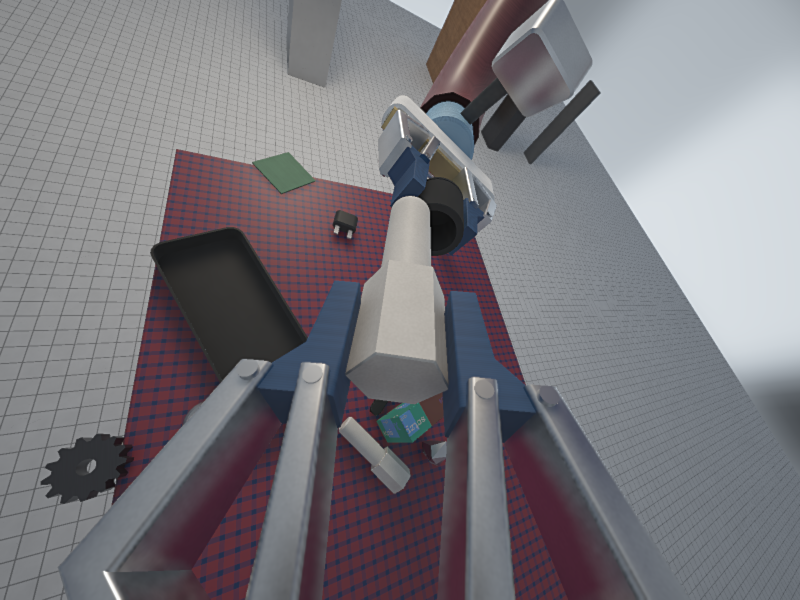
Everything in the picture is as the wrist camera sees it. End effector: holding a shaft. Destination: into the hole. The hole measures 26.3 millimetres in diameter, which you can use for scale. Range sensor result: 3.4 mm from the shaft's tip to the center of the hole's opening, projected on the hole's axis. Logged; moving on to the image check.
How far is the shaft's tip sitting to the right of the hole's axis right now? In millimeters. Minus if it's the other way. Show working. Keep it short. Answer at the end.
Tip at (410, 213), hole at (432, 231)
Gap along the axis ≈ 3.4 mm
Pushed straight in, it lands at (411, 210)
Its miss has a component of 25.4 px to the left
Scale that way ≈ 1.81 px/mm
Offset = 25.4 / 1.81 = 14.0 mm
Answer: -14.0
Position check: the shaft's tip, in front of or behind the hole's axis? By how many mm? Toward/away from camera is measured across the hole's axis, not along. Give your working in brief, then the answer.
Tip at (410, 213), hole at (432, 231)
Gap along the axis ≈ 3.4 mm
Pushed straight in, it lands at (411, 210)
Its miss has a component of 17.3 px toward the viewer
Scale that way ≈ 1.64 px/mm
Offset = 17.3 / 1.64 = 10.5 mm
Answer: in front, 10.5 mm
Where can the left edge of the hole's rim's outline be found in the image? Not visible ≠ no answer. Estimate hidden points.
(410, 227)
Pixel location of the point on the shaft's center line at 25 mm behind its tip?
(408, 240)
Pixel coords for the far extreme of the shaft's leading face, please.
(408, 227)
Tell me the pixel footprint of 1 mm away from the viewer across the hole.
1.6
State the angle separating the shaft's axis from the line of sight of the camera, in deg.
29°
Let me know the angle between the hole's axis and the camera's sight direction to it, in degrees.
32°
